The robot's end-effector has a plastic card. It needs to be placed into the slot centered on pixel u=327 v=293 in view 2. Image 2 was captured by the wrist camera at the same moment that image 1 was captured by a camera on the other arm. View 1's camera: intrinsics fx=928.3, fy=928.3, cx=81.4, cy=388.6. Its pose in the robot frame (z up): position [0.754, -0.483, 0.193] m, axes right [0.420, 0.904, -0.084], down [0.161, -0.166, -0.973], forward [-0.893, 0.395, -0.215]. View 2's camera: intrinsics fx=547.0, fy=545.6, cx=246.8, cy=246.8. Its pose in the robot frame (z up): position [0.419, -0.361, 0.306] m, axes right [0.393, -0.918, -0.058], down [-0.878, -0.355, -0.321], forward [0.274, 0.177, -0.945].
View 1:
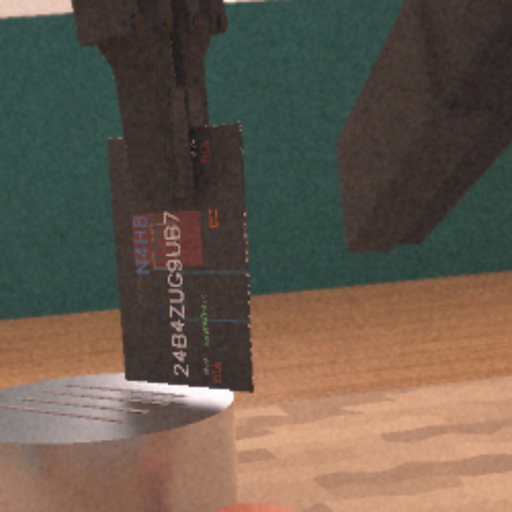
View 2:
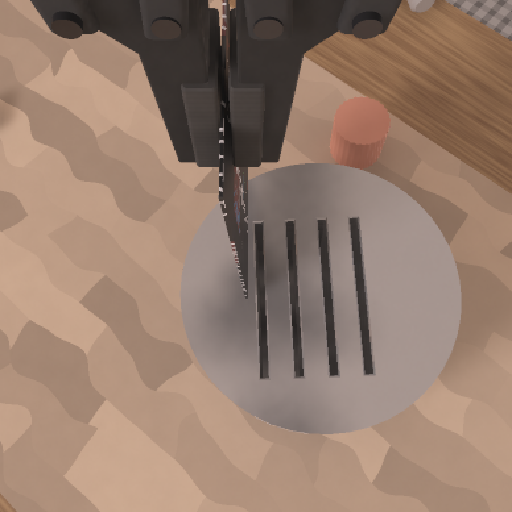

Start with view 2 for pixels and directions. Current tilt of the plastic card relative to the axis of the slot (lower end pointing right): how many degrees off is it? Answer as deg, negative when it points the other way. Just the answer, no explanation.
0
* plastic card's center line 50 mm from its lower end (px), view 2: (236, 161)
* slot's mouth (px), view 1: (79, 404)

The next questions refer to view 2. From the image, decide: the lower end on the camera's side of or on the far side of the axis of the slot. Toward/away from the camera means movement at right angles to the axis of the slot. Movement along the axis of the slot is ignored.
far side

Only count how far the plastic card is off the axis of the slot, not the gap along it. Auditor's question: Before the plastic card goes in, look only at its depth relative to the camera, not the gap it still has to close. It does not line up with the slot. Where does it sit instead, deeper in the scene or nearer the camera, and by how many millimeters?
Deeper in the scene, 23.5 mm
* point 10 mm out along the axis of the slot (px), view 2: (330, 286)
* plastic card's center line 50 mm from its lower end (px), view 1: (177, 241)

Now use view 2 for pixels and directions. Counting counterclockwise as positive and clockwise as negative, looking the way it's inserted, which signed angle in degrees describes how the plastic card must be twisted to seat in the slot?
2°

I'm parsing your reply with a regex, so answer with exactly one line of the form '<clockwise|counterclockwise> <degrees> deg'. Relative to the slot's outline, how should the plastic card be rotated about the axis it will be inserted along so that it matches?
counterclockwise 2 deg
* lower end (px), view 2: (246, 225)
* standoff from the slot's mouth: 2.5 mm
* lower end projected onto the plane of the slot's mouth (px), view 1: (186, 393)
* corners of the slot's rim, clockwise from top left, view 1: (18, 399), (23, 397), (147, 411), (142, 413)
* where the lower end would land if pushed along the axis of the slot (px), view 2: (247, 228)
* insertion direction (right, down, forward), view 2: [0.06, 0.32, 0.95]

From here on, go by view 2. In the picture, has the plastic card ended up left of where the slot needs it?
Yes
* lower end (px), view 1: (186, 386)

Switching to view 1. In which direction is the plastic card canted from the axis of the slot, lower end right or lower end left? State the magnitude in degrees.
0 deg
